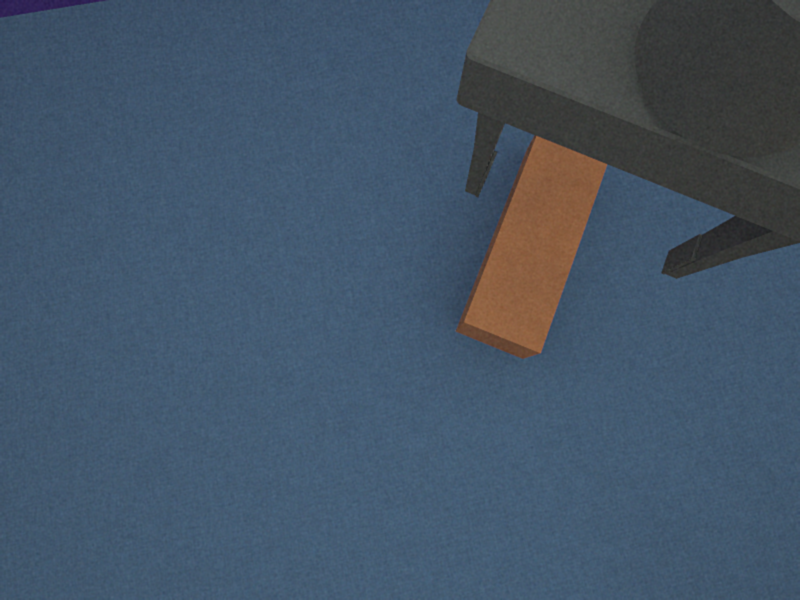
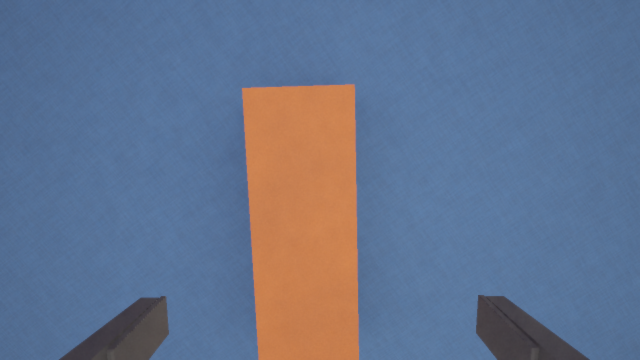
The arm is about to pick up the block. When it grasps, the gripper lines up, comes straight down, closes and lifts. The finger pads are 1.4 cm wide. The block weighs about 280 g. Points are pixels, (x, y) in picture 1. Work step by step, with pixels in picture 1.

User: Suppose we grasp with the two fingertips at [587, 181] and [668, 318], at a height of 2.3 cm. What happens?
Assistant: Way in: a finger hits the block at [588, 171].
Answer: A finger hits the block on the way in.
